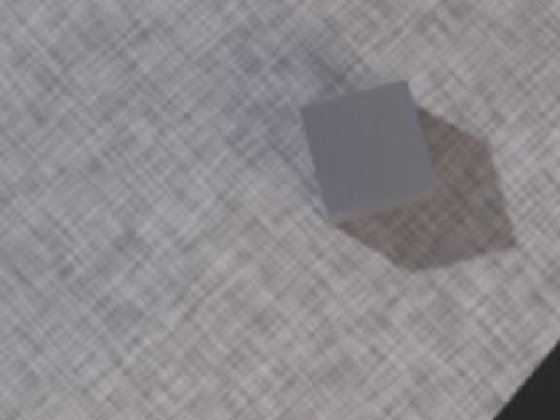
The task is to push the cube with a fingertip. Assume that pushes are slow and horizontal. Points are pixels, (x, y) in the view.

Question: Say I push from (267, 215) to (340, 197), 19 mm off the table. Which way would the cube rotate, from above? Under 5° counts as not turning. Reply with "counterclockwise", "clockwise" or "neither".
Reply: counterclockwise
